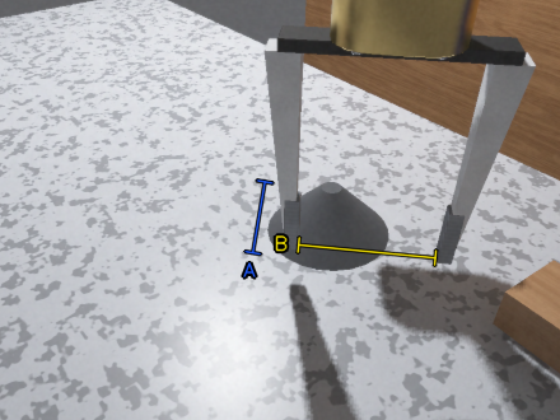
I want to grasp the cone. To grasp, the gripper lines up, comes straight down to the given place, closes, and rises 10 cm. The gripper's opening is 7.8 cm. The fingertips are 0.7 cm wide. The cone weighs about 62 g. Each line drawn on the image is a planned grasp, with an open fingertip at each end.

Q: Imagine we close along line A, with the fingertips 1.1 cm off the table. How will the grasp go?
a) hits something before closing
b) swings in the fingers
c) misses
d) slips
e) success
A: c
